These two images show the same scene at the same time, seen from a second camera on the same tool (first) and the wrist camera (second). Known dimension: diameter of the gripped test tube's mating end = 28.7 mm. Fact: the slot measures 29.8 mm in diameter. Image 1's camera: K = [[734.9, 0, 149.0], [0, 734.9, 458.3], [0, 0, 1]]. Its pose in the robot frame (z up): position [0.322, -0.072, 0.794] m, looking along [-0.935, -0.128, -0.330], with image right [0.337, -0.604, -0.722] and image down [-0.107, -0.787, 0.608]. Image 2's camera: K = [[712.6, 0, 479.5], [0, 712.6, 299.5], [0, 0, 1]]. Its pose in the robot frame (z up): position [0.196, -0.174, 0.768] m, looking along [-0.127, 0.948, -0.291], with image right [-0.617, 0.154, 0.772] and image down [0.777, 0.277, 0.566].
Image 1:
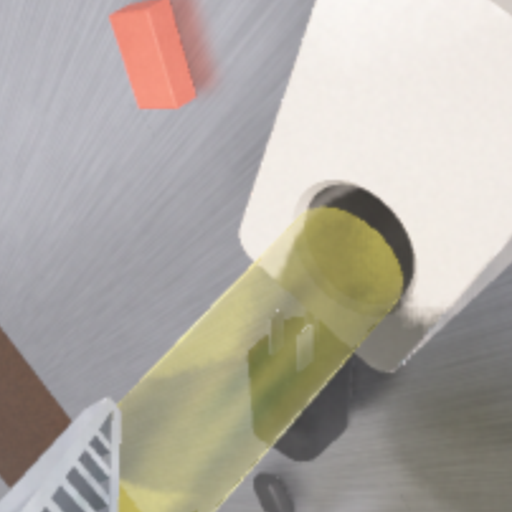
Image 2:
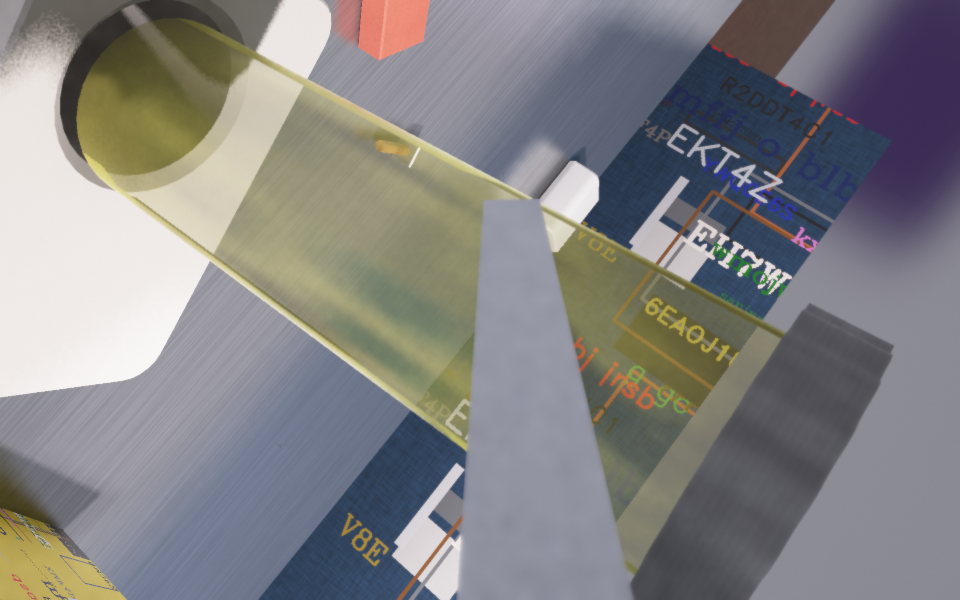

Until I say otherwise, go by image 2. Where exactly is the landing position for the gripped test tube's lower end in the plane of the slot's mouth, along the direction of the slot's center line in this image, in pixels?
(154, 101)
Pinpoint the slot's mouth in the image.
(161, 98)
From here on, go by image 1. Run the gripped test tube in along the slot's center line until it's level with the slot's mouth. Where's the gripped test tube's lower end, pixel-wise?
(355, 252)
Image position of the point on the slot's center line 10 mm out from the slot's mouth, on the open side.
(322, 275)
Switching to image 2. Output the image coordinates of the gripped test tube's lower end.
(166, 111)
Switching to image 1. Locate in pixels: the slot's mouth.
(351, 251)
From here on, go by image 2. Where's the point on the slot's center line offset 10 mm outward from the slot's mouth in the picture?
(203, 130)
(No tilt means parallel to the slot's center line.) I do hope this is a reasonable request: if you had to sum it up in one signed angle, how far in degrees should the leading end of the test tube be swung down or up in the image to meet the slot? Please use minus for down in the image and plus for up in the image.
+4°
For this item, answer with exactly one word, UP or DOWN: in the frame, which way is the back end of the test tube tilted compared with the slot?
UP
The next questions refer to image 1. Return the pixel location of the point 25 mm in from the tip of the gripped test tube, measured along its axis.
(278, 334)
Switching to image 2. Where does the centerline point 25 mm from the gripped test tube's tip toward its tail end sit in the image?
(273, 178)
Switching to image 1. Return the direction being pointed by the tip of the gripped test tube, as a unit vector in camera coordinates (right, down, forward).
[0.65, -0.71, 0.26]
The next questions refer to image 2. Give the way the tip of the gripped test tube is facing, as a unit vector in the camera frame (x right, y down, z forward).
[-0.78, -0.48, 0.40]
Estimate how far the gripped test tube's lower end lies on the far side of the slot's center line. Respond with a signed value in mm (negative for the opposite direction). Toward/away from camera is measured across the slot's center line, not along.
-1
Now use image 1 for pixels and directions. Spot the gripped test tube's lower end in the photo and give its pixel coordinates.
(347, 259)
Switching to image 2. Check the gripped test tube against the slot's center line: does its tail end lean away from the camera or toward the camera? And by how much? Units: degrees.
7° toward
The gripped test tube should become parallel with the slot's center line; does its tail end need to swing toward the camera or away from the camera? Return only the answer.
Away
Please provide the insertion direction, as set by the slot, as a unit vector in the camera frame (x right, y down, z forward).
[-0.77, -0.57, 0.29]
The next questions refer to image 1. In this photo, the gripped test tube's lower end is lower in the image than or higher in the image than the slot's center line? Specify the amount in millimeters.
1 mm lower
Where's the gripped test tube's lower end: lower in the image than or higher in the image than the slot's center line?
Lower
